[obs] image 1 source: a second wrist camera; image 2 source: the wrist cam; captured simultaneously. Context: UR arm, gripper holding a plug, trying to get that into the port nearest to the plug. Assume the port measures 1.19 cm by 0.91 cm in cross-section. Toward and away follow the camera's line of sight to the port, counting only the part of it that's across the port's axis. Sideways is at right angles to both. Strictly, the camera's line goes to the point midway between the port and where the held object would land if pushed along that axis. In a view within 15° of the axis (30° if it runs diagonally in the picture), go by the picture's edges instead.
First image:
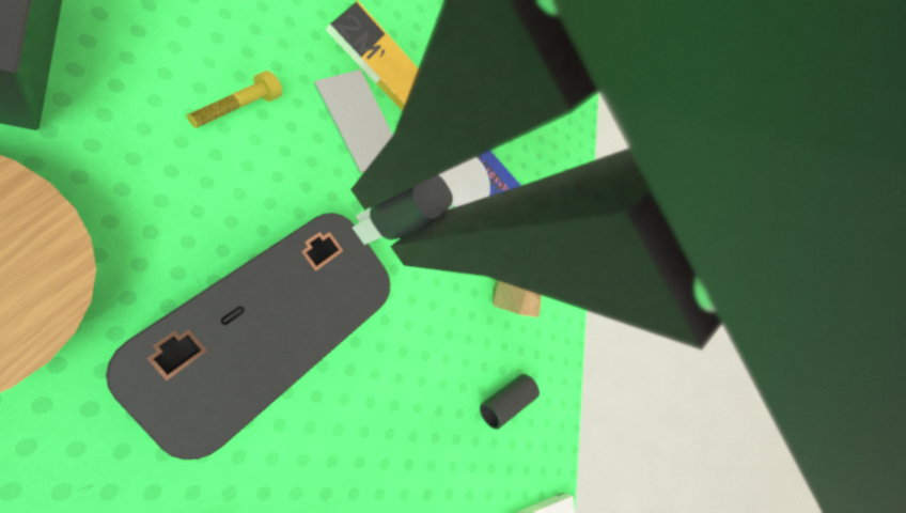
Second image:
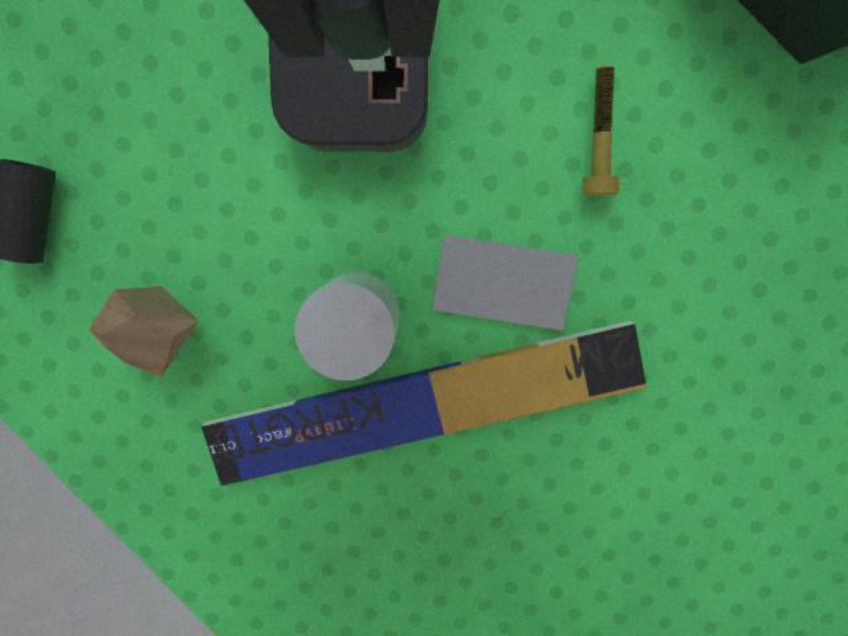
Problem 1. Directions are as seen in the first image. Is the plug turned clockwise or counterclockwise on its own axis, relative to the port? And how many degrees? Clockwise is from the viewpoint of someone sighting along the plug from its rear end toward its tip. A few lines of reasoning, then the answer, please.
Across its tip, its midline runs from x=363, y=215 to x=378, y=237
Matched to the port, that would run from x=363, y=215 to x=378, y=237
So it's rolled about 0°
So: 0°

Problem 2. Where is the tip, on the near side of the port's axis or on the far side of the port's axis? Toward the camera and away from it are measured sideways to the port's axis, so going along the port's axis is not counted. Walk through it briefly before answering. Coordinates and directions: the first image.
The first image: tip at x=371, y=226, port at x=322, y=251
The second image: tip at x=369, y=42, port at x=384, y=77
Let g be the gap along the axis, d the offset away from the first image's camera, and s the offset downward in the first image
s ≈ -0.4 mm
In the first image it looks 17.1 mm out along the axis: 0.37 g + 0.93 d = 17.1
In the second image it looks 7.6 mm out along the axis: 0.23 g - 0.85 d + 0.47 s = 7.6
Solving: g = 41.2 mm, d = 2.0 mm
So: Far side
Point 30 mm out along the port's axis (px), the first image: x=353, y=236
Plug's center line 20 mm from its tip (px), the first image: x=400, y=212
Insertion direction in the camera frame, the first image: [-0.57, 0.16, 0.81]
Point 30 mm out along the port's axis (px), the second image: x=373, y=47
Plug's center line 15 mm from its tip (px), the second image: x=360, y=18
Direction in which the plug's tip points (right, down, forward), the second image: [0.01, -0.18, 0.98]
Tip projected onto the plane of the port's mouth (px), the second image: x=384, y=84
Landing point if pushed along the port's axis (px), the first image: x=326, y=248
